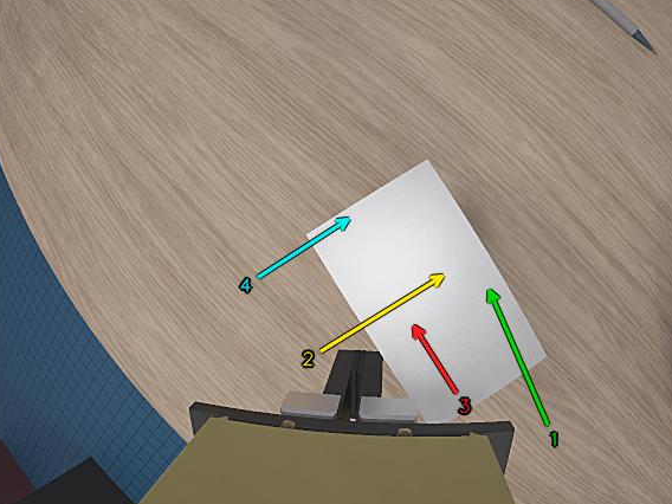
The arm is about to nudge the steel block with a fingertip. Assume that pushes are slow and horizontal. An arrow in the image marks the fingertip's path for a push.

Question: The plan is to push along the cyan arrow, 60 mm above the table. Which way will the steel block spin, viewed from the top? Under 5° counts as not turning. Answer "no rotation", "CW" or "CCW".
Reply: CW

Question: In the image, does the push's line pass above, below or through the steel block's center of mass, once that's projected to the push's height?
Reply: Above it

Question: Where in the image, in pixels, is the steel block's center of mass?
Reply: [422, 291]

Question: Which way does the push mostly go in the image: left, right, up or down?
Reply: right

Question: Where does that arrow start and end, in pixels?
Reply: From [259, 276] to [347, 219]
